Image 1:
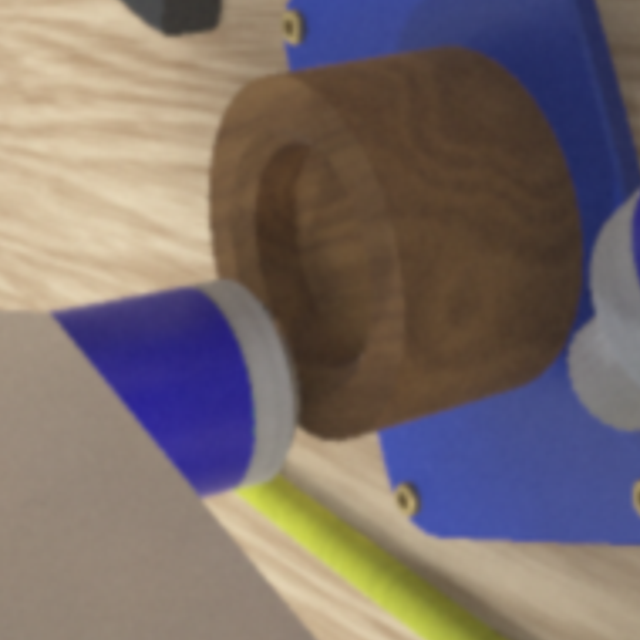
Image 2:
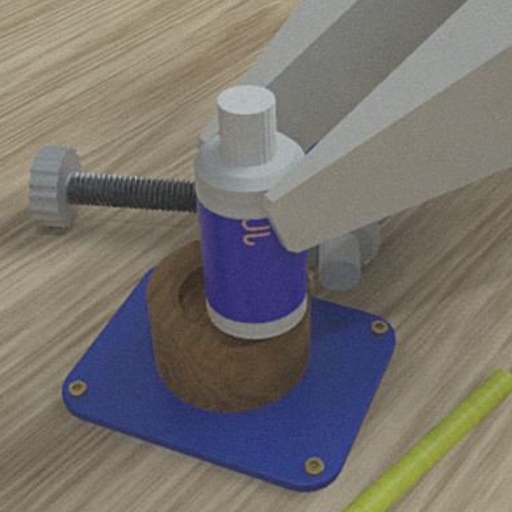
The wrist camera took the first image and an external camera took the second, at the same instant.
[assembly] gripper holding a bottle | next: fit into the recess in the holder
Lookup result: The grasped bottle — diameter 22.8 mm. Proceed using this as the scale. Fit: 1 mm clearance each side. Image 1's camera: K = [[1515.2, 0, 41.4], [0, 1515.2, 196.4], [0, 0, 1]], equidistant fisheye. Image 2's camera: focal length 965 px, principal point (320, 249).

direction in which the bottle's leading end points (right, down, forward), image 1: [0.92, -0.14, 0.38]
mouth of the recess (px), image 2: (228, 287)
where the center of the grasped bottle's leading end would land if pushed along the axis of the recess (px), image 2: (257, 323)
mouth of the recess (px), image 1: (296, 260)
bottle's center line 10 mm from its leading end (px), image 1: (173, 396)
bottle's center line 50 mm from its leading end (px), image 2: (247, 124)

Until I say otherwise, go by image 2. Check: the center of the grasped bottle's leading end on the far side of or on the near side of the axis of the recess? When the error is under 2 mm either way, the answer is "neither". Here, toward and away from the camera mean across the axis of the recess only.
near side

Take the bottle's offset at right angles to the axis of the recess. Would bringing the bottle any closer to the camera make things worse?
Yes

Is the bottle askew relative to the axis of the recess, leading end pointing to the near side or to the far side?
near side

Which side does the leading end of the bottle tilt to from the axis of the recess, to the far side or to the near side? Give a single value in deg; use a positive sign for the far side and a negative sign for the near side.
-3
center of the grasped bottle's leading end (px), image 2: (257, 310)
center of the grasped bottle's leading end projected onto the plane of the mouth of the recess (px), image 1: (285, 369)

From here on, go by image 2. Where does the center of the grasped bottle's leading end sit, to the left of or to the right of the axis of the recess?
right

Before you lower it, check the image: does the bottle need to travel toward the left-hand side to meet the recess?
Yes
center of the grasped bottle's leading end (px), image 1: (253, 378)

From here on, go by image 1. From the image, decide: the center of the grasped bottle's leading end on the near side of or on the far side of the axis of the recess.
far side

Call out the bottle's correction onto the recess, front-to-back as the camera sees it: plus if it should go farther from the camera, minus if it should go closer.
-8.5 mm
